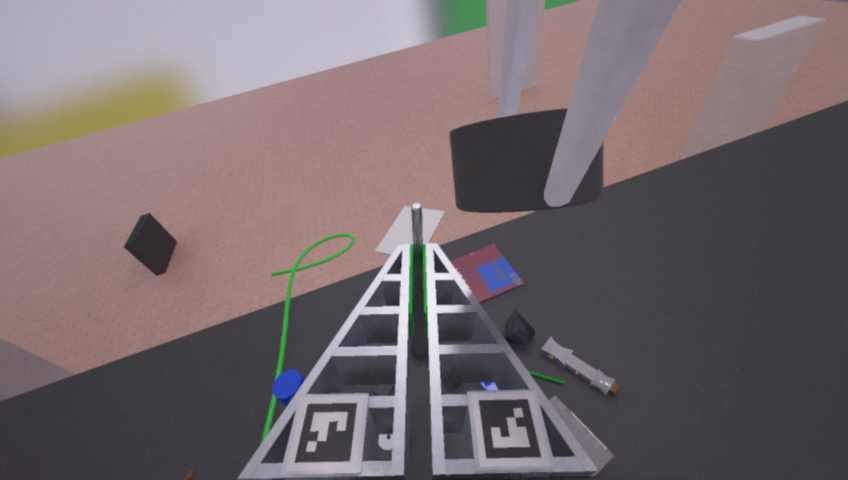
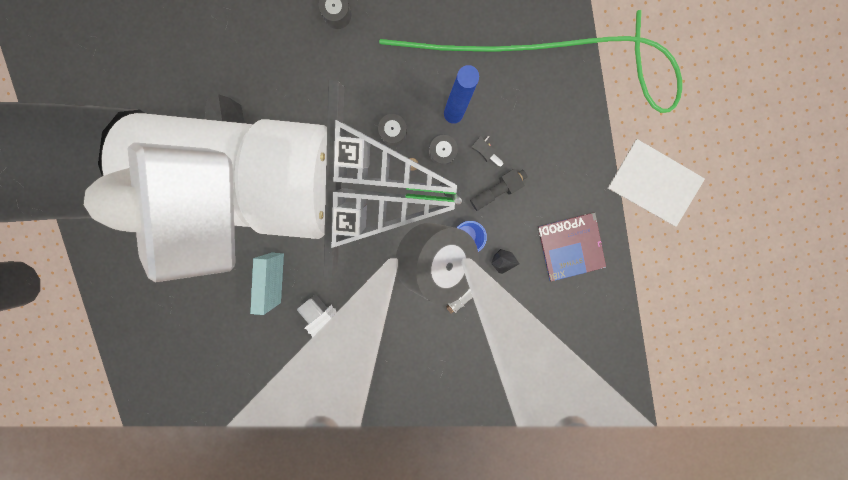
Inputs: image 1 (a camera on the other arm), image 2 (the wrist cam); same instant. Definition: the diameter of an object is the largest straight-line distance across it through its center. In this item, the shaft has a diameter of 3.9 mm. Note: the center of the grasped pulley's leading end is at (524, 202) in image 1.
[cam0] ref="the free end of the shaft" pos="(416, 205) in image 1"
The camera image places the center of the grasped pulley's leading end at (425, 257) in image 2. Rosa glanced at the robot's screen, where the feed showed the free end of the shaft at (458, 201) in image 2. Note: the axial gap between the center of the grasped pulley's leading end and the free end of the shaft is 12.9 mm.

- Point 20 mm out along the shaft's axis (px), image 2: (462, 206)
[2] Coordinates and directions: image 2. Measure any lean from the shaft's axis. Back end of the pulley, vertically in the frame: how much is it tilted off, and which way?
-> 2.2°, up
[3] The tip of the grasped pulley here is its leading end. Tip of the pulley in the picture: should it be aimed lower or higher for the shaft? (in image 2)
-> higher
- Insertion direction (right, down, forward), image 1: [0.01, 0.71, 0.70]
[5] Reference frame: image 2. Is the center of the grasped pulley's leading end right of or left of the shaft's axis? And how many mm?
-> Left, 18.5 mm
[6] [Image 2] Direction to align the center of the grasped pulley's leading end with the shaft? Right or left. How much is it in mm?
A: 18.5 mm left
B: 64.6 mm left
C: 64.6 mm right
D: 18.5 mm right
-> D
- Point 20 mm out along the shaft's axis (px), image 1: (414, 153)
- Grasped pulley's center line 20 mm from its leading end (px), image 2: (447, 266)
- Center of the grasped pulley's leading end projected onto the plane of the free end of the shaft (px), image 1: (516, 235)
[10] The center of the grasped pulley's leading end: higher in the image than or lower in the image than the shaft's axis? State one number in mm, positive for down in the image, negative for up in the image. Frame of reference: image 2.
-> 29.6
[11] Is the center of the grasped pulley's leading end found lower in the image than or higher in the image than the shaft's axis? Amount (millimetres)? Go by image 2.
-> Lower, 29.6 mm
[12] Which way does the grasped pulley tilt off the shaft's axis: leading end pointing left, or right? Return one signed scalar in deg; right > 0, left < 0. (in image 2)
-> -33.2
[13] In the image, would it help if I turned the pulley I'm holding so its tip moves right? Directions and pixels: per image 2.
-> Yes
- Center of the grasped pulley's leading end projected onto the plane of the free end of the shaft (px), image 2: (425, 251)
